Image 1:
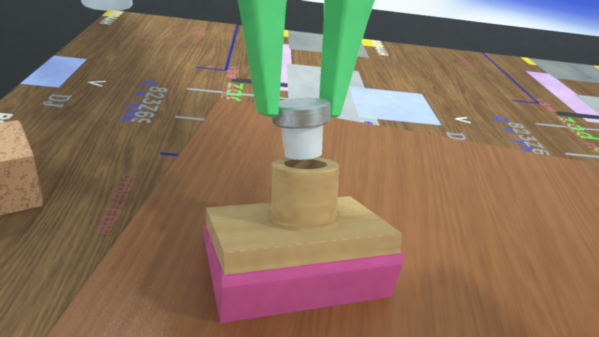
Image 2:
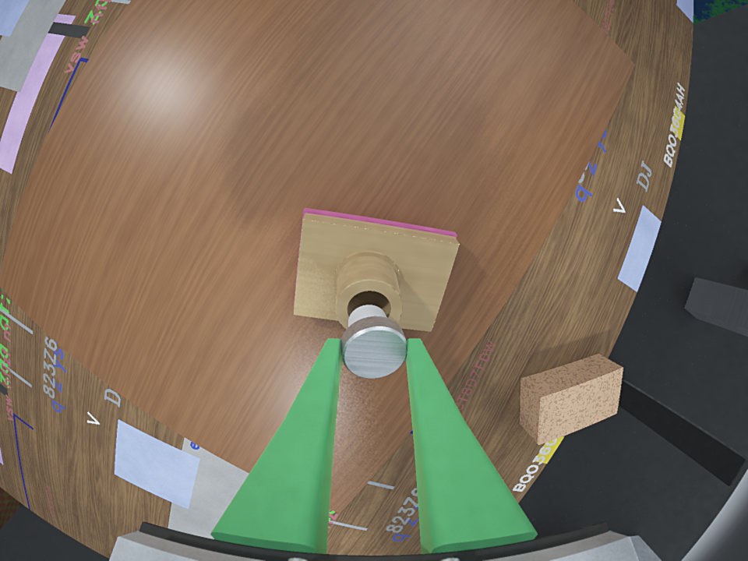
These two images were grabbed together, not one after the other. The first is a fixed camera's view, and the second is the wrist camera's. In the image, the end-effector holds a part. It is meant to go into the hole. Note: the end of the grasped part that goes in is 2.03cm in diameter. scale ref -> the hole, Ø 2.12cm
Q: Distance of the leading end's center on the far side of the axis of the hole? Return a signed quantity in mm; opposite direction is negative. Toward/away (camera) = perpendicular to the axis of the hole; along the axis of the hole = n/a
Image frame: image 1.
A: 4.1

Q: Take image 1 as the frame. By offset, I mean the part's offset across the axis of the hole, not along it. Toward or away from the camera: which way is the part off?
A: Away from the camera

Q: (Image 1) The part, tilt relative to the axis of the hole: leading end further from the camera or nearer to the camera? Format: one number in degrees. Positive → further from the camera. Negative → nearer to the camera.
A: 3.9

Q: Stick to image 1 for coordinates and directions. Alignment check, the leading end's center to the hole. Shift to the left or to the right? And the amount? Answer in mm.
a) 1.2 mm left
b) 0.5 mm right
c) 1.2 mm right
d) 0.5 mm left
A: c

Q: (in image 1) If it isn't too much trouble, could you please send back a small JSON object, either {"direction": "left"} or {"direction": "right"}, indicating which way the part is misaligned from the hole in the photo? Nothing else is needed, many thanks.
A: {"direction": "left"}
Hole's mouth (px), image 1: x=305, y=163
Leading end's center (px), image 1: x=303, y=154
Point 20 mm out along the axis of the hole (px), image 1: x=306, y=123
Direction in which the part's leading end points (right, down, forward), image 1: [0.05, 0.95, 0.30]
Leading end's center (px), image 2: x=367, y=321
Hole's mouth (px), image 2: x=369, y=309
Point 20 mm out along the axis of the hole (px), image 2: x=371, y=334
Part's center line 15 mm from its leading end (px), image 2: x=372, y=340
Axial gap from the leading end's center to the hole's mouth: 3.9 mm
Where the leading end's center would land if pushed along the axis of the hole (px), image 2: x=367, y=316
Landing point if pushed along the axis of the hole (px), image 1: x=303, y=161

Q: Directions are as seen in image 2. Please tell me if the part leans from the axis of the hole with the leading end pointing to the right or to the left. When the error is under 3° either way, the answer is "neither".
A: Left

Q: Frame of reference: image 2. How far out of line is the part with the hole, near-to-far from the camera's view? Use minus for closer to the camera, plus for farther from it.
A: +4.1 mm

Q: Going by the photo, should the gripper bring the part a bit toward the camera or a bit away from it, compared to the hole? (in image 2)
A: A bit toward the camera, 4.1 mm.
